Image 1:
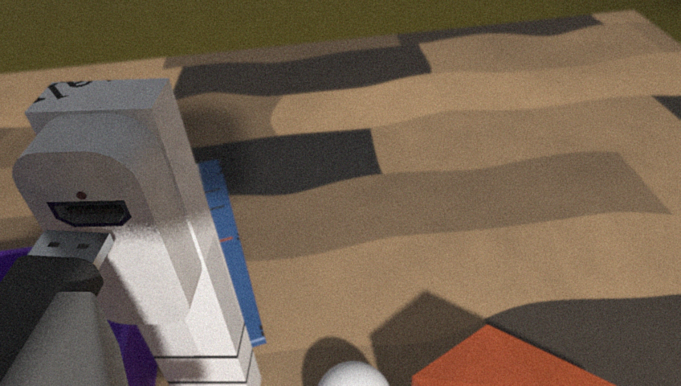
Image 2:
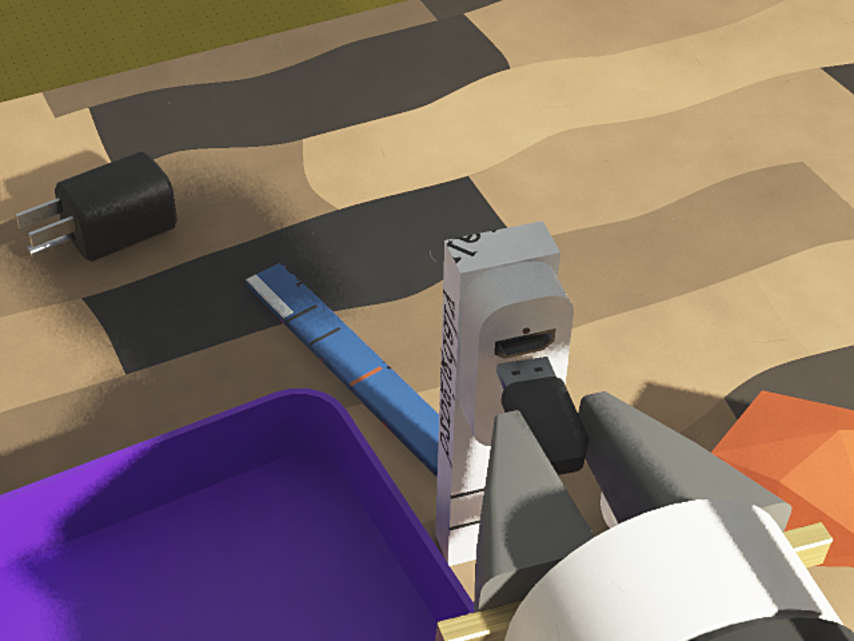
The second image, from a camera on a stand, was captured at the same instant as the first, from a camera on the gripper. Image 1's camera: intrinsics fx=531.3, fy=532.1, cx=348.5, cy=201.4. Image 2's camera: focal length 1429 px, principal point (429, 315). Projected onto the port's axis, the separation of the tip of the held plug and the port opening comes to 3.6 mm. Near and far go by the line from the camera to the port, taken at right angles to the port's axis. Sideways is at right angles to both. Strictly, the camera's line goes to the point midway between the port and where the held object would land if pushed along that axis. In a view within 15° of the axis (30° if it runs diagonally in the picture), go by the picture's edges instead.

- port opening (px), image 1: (91, 214)
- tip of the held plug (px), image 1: (81, 237)
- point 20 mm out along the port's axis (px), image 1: (49, 287)
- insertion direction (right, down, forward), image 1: [0.03, -0.66, 0.75]
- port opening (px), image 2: (524, 344)
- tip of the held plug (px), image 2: (521, 365)
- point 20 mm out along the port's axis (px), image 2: (552, 399)
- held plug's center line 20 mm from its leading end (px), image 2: (545, 422)
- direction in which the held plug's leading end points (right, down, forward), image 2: [-0.26, -0.70, 0.67]
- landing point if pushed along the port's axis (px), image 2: (516, 355)
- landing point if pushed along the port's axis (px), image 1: (88, 226)
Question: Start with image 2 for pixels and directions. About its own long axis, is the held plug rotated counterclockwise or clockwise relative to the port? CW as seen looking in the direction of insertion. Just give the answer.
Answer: clockwise
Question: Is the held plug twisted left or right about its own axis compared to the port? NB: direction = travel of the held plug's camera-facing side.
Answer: right
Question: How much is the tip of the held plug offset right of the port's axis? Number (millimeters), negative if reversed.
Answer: -3.2
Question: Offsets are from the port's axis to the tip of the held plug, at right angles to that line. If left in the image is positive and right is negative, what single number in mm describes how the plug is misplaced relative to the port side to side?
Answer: +3.2 mm
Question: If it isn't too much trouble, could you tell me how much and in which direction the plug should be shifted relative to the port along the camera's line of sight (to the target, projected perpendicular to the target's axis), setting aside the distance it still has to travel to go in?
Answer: 2.5 mm toward the camera
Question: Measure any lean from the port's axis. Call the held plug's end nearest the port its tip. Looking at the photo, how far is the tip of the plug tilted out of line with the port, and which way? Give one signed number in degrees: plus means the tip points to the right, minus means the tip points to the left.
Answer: 3°
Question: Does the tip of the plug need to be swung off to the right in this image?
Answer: No.
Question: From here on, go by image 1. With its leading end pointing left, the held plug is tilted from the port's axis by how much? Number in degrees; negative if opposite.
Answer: -1
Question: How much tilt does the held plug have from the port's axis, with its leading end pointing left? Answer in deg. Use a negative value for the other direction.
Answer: -1
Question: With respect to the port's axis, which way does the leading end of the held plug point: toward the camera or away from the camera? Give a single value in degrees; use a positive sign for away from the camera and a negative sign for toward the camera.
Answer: -2
